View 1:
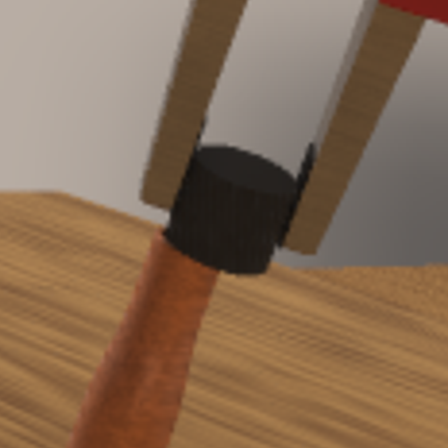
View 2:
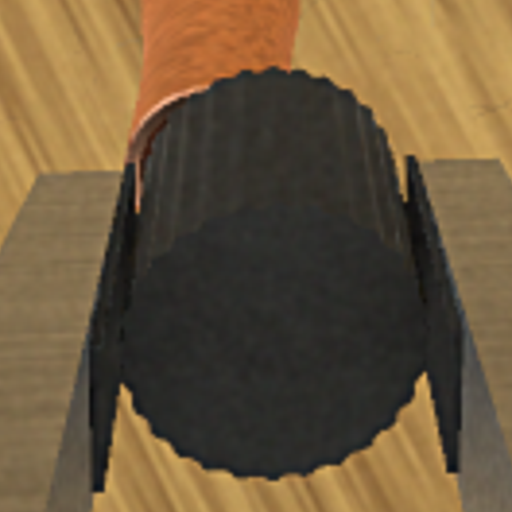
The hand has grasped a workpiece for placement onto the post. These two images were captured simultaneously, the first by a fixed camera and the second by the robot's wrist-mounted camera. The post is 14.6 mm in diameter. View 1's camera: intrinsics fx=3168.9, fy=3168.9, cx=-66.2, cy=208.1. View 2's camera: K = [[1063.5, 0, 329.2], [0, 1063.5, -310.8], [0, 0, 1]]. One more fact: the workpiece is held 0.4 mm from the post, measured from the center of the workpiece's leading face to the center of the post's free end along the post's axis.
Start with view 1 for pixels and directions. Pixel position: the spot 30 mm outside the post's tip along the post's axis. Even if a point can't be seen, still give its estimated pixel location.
(241, 102)
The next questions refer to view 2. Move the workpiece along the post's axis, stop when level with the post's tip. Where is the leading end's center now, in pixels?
(270, 180)
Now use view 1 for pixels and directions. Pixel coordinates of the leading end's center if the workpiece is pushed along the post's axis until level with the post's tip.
(215, 252)
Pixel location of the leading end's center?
(216, 250)
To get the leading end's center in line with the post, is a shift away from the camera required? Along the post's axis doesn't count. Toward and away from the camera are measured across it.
Yes
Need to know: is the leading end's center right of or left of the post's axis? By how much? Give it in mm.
Right, 5 mm
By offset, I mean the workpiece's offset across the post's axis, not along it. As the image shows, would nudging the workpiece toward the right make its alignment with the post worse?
Yes
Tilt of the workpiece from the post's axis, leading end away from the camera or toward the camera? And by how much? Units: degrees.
Away, 2°
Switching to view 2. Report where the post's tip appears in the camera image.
(211, 168)
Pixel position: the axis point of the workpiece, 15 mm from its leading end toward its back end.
(274, 315)
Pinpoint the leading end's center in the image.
(270, 183)
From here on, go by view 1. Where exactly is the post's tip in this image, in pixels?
(191, 241)
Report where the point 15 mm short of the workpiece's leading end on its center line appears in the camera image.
(241, 181)
